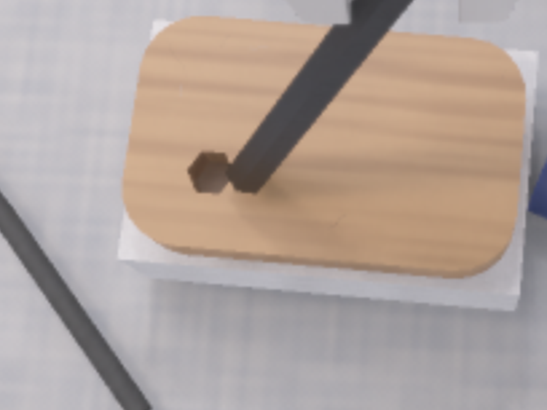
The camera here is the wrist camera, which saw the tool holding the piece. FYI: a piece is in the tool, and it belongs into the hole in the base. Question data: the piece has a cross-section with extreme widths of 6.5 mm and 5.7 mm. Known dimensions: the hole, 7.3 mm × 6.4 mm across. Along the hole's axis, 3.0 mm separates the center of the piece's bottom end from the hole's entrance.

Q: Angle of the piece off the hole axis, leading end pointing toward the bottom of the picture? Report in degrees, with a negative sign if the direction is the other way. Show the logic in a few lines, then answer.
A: Leading end at [245, 176]
50 mm back along its center line: [368, 16]
If it were straight, that would be at [179, 90]
The difference has a component of 87.9 px toward the top of the picture
At about 8.19 px/mm, that's 87.9 / 8.19 = 10.7 mm
Its upper end leans asin(10.7 / 50) = 12° that way, so its leading end points toward the bottom of the picture
Answer: 12
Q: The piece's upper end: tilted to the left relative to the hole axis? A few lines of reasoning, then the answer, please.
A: Leading end at [245, 176]
50 mm back along its center line: [368, 16]
If it were straight, that would be at [179, 90]
The difference has a component of 179.7 px to the right
At about 8.52 px/mm, that's 179.7 / 8.52 = 21.1 mm
Its upper end leans asin(21.1 / 50) = 25° that way, so its leading end points to the left
Answer: no
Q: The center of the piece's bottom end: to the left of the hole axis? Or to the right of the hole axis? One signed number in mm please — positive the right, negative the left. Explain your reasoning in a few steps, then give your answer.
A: Leading end at [245, 176], hole at [210, 172]
Gap along the axis ≈ 3.0 mm
Pushed straight in, it lands at [248, 180]
Its miss has a component of 38.3 px to the right
Scale that way ≈ 6.62 px/mm
Offset = 38.3 / 6.62 = 5.8 mm
Answer: 5.8
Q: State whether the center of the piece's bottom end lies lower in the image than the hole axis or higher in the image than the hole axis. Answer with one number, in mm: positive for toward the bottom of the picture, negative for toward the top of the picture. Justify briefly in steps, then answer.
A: Leading end at [245, 176], hole at [210, 172]
Gap along the axis ≈ 3.0 mm
Pushed straight in, it lands at [248, 180]
Its miss has a component of 7.8 px toward the bottom of the picture
Scale that way ≈ 6.52 px/mm
Offset = 7.8 / 6.52 = 1.2 mm
Answer: 1.2
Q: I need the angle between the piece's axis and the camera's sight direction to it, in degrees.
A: 29
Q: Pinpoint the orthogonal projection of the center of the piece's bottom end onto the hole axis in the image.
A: [207, 168]
